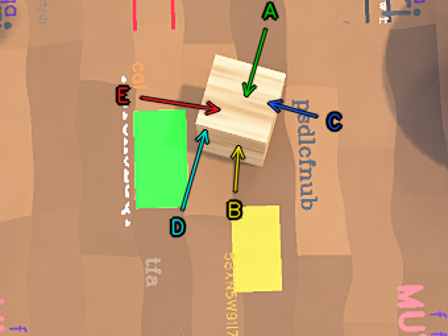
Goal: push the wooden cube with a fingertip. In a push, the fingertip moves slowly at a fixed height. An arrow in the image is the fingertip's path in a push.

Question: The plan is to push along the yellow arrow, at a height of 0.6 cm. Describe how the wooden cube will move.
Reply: It slides along with almost no turn.
